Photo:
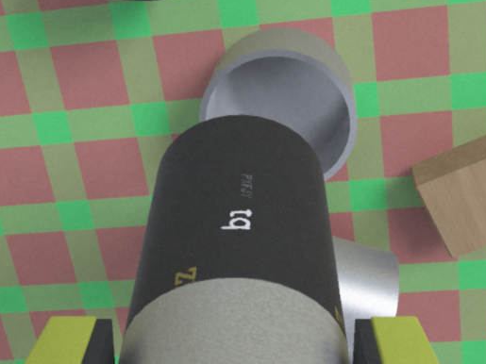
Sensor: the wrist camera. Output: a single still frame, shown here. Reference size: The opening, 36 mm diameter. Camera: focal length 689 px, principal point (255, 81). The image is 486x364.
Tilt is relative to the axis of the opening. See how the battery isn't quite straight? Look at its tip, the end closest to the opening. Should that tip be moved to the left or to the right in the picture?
Right
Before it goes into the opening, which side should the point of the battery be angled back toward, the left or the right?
It should be angled back toward the right.
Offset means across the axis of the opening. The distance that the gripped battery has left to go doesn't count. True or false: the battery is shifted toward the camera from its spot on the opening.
True
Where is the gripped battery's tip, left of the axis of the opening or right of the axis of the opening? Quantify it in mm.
Left, 5.5 mm
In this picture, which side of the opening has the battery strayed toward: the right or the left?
It has strayed toward the left.
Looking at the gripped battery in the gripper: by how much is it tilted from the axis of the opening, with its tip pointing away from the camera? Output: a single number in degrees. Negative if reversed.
-7
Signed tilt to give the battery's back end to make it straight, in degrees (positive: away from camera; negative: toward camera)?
-7°
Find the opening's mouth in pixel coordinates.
(277, 124)
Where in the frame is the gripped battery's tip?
(240, 184)
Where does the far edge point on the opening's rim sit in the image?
(265, 186)
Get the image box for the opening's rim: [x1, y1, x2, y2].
[206, 56, 350, 188]
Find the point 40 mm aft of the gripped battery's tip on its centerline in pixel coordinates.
(235, 352)
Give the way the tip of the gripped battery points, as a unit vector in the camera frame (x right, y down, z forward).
[0.00, -0.49, 0.87]
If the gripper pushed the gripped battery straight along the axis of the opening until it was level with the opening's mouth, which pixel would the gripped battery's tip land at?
(257, 110)
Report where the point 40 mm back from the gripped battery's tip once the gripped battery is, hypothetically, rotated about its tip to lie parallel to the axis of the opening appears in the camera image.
(208, 321)
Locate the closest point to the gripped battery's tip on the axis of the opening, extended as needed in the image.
(265, 201)
